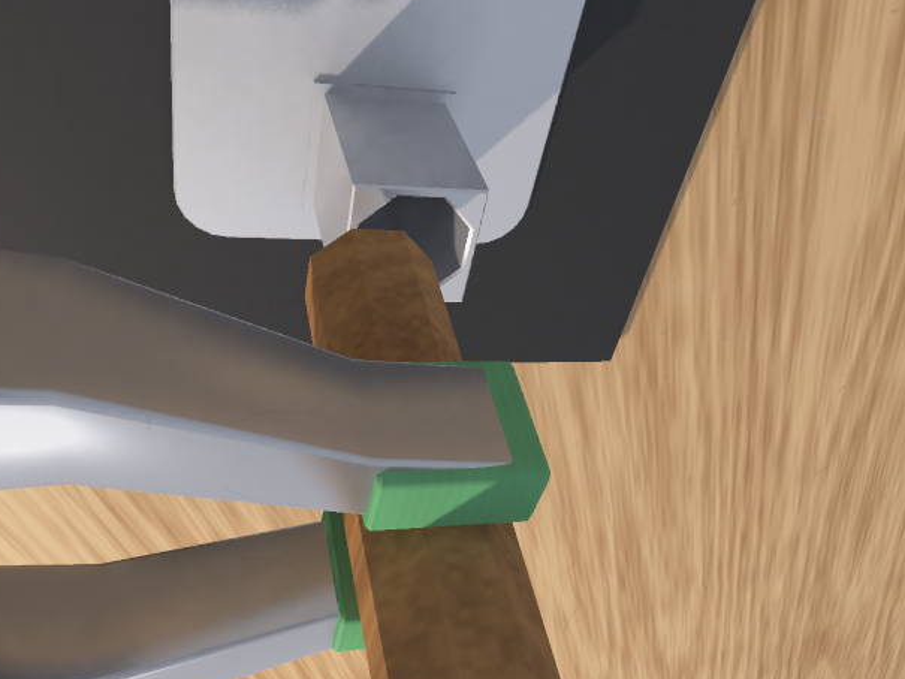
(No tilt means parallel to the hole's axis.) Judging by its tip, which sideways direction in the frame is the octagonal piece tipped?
Right
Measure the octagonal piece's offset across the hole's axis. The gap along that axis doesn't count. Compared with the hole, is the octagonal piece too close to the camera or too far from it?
Too close
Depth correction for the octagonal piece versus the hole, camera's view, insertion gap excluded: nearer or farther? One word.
farther
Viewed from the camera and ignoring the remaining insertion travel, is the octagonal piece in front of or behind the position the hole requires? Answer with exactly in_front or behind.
in_front
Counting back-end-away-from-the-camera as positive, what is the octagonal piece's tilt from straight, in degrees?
4.9 degrees
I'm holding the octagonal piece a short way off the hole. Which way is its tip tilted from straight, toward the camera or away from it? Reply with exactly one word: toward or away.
toward
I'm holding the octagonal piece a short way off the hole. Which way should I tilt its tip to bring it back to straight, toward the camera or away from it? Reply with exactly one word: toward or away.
away
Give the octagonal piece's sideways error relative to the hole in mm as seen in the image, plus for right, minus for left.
-9 mm
